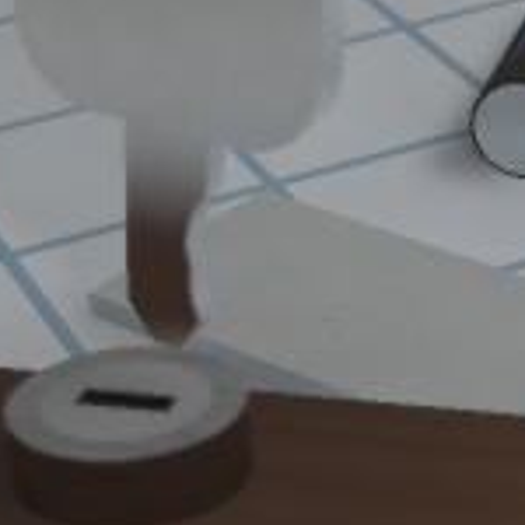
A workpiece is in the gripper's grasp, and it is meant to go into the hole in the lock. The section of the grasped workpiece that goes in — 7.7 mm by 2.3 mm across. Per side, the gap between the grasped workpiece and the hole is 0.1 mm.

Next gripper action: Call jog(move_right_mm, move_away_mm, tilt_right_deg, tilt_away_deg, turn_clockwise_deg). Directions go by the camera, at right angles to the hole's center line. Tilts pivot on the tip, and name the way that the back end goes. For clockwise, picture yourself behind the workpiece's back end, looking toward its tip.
jog(-4.5, 0.4, -5, 2, -13)

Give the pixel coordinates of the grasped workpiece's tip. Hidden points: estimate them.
[176, 339]

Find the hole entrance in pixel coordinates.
[126, 400]

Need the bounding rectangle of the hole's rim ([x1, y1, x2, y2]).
[73, 388, 178, 412]

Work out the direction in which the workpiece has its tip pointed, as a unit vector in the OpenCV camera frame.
[-0.04, 0.86, 0.50]

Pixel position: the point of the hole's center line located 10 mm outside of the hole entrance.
[113, 287]

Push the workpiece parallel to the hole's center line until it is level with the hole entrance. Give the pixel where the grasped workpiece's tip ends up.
[182, 397]

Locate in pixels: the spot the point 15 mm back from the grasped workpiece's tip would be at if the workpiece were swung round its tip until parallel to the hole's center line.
[159, 163]
